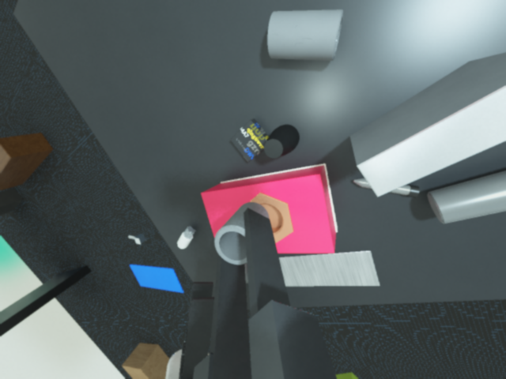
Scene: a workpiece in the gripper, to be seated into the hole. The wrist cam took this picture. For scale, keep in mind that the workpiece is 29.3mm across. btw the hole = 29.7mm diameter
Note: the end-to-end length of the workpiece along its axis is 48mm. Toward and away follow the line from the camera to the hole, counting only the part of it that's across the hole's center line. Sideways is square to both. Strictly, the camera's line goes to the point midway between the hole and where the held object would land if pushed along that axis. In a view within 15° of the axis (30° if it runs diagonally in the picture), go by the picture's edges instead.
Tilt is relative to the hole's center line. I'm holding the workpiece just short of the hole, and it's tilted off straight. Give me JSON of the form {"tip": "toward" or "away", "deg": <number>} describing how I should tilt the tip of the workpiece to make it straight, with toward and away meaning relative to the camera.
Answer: {"tip": "toward", "deg": 6}

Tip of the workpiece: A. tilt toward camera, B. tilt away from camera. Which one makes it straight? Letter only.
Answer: A

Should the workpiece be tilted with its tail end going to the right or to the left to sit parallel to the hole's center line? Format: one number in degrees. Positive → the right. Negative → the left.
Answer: -5

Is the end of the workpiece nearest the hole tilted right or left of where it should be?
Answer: left

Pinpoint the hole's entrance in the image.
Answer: (266, 219)

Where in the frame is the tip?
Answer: (252, 217)

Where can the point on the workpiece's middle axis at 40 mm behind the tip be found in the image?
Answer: (238, 240)

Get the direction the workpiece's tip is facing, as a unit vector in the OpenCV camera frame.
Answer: [0.26, -0.27, 0.93]

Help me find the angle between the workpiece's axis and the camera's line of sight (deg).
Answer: 28°

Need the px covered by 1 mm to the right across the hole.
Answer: 1.1

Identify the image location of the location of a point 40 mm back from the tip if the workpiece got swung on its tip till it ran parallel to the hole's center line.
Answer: (231, 240)

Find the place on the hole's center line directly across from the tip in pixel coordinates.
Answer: (261, 226)

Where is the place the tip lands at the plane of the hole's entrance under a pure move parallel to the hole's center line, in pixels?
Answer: (258, 211)
